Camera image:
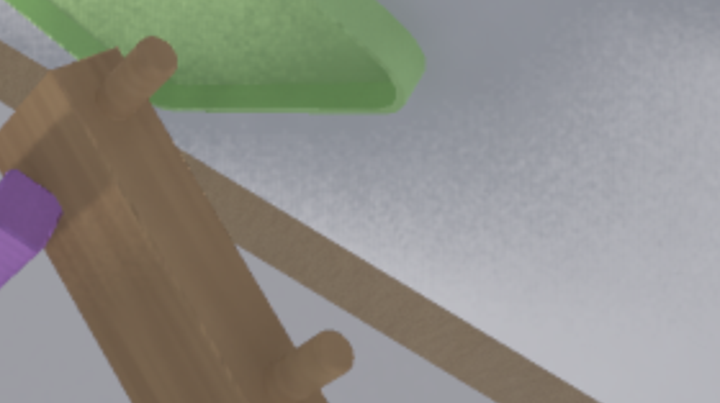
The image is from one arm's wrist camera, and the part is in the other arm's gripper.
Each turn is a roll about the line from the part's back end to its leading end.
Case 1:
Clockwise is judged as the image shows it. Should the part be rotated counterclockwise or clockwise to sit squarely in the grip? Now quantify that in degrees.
Counterclockwise, 32°
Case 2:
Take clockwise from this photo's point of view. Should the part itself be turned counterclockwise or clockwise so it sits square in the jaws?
Counterclockwise
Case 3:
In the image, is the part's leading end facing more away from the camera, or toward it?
Toward
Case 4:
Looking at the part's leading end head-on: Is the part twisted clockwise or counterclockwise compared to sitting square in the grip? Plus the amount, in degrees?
Clockwise, 32°
